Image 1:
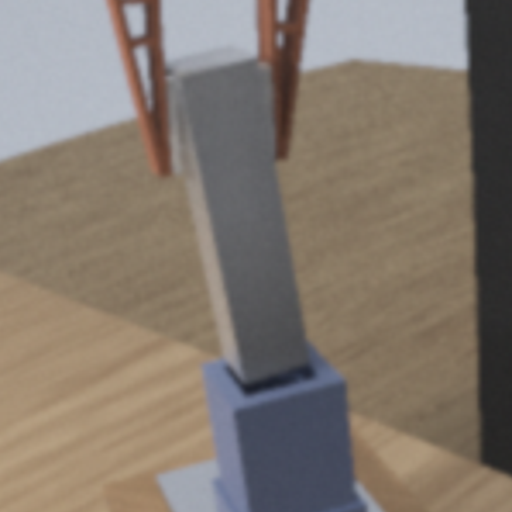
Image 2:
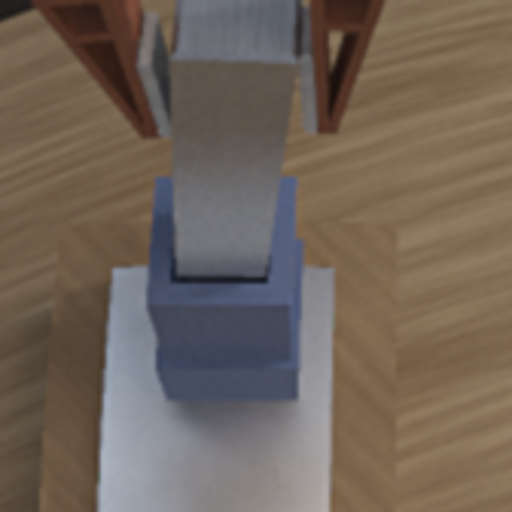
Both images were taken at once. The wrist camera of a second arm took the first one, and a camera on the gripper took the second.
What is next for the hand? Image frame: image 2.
Tilt the held piece's top 4 degrees left, pivoting on its tip. Shift the held piece 1.0 mm away from the camera. Then slide it straight in.
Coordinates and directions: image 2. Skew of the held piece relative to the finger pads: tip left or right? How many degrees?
8 degrees left
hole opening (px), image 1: (271, 371)
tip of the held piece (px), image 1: (267, 362)
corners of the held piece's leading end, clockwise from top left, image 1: (228, 359), (285, 341), (306, 365), (247, 384)
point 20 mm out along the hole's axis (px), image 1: (261, 297)
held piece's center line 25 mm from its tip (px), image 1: (248, 270)
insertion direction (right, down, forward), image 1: [0.07, 0.84, 0.53]
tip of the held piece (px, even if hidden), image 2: (223, 238)
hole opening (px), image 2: (221, 238)
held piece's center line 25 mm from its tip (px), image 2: (226, 179)
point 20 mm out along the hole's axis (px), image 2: (216, 194)
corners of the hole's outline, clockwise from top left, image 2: (176, 196), (272, 196), (268, 283), (170, 283)
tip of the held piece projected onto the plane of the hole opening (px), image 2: (223, 243)
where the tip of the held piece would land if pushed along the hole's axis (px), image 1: (268, 370)
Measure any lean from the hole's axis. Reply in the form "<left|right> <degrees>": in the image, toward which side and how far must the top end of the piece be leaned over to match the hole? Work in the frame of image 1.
right 4
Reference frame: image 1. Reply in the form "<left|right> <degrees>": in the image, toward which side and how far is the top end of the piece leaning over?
left 4
